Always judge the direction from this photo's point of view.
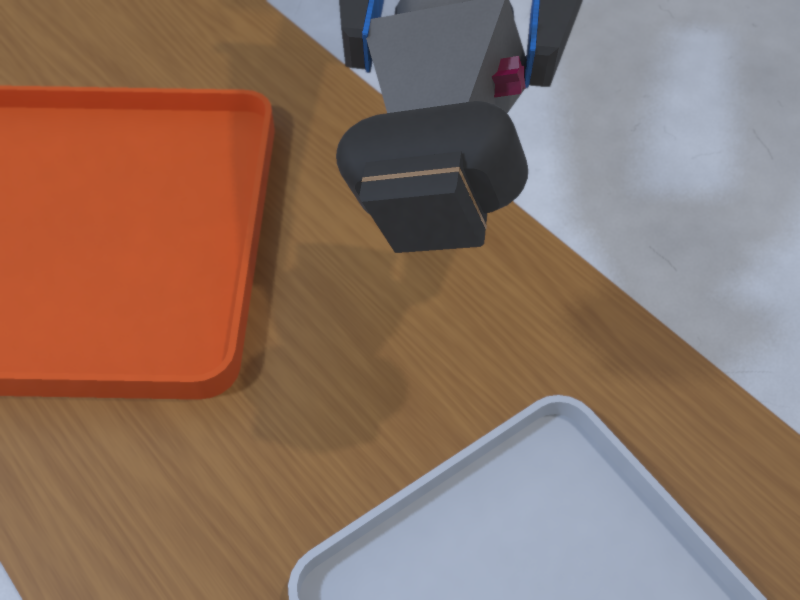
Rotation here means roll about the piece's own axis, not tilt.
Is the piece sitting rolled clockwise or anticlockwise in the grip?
anticlockwise
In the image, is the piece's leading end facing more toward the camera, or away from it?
toward
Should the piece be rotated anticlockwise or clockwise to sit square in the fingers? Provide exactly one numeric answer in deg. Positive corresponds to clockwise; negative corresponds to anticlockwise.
19
